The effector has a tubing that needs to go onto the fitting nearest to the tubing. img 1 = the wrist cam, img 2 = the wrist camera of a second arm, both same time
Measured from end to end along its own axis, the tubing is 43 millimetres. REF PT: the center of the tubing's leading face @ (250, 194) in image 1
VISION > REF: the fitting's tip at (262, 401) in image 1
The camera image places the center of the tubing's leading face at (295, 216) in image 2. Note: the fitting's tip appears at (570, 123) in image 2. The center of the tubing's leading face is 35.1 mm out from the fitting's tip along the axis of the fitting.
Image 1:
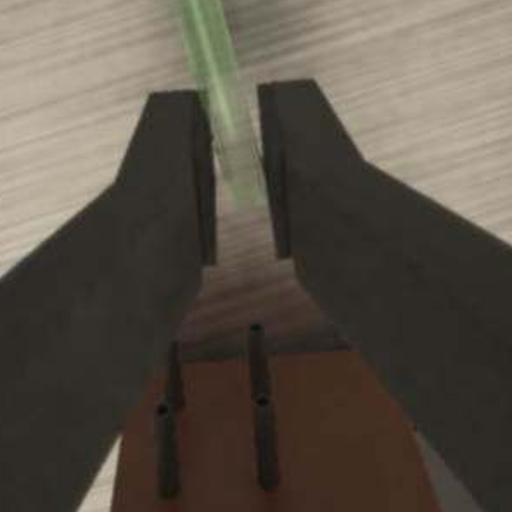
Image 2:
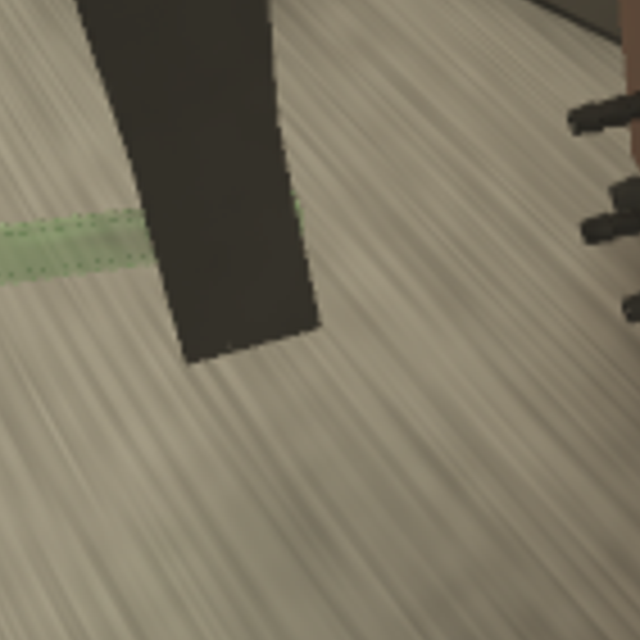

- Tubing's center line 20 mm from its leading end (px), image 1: (223, 98)
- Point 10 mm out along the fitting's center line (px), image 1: (258, 347)
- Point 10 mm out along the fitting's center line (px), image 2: (492, 143)
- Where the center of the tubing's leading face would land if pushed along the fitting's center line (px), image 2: (571, 144)
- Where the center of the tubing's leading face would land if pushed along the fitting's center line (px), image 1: (265, 383)

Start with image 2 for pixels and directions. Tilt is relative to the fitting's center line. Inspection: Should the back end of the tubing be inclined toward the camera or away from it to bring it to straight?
The back end should be inclined 16° away from the camera.

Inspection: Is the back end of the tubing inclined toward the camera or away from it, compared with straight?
The back end is inclined 16° toward the camera.

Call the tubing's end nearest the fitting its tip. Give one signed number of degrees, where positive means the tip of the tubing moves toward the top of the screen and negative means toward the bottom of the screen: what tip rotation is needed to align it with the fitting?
7

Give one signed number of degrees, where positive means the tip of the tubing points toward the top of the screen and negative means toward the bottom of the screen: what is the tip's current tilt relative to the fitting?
-7

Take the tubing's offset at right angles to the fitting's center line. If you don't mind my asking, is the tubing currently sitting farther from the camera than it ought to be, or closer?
farther

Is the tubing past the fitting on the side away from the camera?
Yes

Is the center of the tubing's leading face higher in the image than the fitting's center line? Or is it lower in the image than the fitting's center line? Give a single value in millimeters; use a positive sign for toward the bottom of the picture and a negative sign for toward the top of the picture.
3

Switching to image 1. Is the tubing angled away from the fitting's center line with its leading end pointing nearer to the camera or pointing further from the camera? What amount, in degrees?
15° further

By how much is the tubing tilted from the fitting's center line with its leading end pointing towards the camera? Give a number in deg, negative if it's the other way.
-15
